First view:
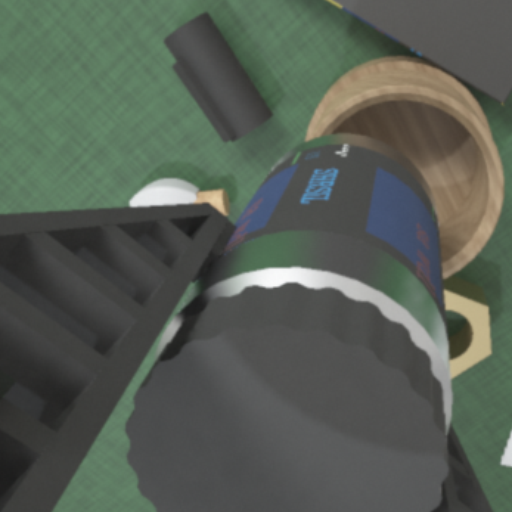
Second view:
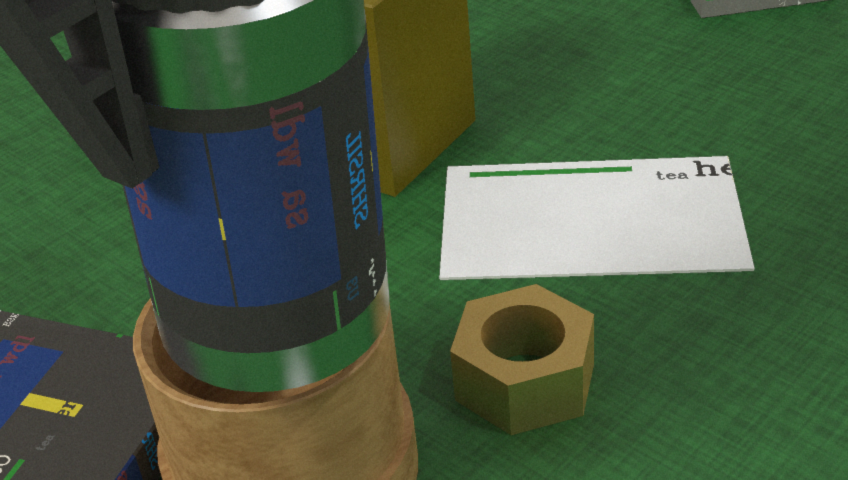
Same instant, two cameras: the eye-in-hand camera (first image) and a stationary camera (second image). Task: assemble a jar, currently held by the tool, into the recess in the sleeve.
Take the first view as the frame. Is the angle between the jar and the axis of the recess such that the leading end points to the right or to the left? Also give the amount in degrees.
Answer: right, 2°
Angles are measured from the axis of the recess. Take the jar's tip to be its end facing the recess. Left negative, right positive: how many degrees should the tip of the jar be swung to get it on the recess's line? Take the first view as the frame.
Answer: -2°
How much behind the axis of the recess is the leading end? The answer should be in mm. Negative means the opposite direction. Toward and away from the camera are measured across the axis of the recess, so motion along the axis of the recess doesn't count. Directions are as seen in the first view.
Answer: 4.9
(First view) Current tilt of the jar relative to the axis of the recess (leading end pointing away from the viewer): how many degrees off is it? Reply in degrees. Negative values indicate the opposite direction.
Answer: -2
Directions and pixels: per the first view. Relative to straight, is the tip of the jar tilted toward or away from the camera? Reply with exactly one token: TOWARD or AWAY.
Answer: TOWARD
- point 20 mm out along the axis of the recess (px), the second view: [245, 244]
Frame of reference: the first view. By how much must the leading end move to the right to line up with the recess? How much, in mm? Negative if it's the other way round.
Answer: 13.5
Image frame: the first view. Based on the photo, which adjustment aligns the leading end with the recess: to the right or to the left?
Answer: right
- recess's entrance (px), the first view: [400, 194]
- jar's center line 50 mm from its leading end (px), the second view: [241, 107]
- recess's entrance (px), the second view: [261, 317]
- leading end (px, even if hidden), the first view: [347, 223]
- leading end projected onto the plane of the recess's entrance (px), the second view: [284, 357]
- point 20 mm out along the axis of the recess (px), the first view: [402, 217]
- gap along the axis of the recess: 11.7 mm
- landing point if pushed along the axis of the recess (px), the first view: [349, 209]
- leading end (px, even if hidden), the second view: [275, 315]
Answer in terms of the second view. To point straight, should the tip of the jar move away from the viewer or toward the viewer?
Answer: toward
